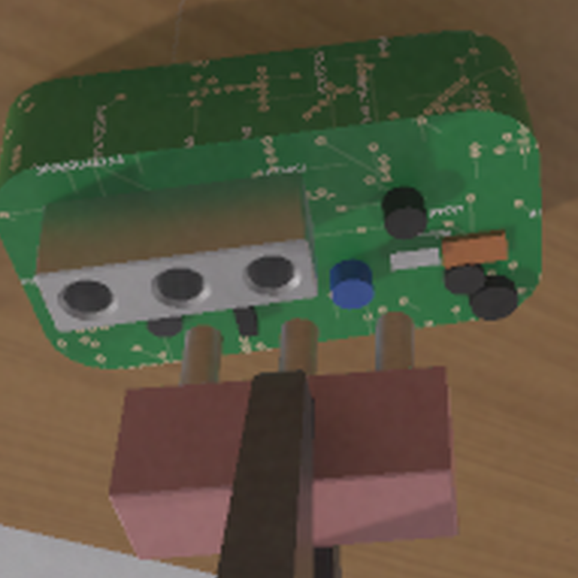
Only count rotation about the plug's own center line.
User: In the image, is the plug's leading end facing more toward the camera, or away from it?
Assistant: Away
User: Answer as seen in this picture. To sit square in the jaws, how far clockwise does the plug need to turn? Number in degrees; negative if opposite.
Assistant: 0
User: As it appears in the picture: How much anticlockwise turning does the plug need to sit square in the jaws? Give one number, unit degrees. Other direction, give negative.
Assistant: 0
